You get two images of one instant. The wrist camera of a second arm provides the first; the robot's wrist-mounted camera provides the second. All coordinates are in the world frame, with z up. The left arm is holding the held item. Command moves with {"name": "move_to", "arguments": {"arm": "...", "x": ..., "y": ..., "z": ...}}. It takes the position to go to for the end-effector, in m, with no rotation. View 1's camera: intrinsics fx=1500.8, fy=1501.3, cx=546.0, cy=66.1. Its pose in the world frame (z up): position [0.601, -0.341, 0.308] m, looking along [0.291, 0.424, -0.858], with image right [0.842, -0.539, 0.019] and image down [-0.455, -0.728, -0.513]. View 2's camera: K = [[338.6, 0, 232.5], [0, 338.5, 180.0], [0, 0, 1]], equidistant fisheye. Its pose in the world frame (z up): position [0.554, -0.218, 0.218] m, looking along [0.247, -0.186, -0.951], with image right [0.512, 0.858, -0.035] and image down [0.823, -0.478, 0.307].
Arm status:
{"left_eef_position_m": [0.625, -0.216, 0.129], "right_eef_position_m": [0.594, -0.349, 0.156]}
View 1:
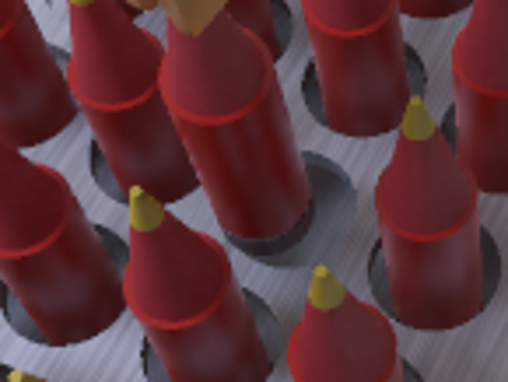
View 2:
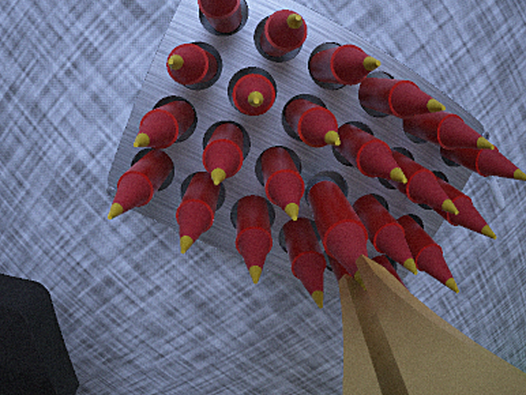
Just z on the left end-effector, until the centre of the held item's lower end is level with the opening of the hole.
{"name": "move_to", "arguments": {"arm": "left", "x": 0.625, "y": -0.216, "z": 0.121}}
